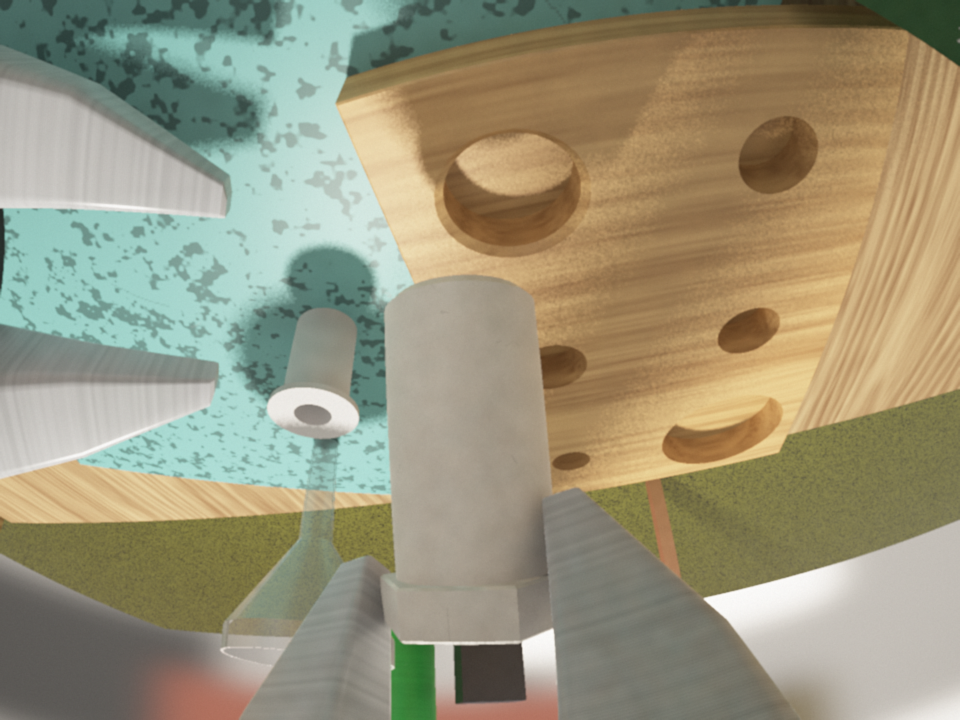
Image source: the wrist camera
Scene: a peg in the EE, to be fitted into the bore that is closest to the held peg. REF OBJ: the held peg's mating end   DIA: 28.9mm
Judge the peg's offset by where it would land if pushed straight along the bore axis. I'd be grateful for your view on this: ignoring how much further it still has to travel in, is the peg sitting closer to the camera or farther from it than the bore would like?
farther
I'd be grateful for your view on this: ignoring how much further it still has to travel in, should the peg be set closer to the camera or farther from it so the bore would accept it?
closer
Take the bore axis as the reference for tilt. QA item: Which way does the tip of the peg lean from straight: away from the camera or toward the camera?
The tip leans 24° toward the camera.
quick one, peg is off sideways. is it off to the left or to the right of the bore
to the left
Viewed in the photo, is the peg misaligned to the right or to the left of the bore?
Left
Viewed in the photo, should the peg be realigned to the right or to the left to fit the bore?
Right
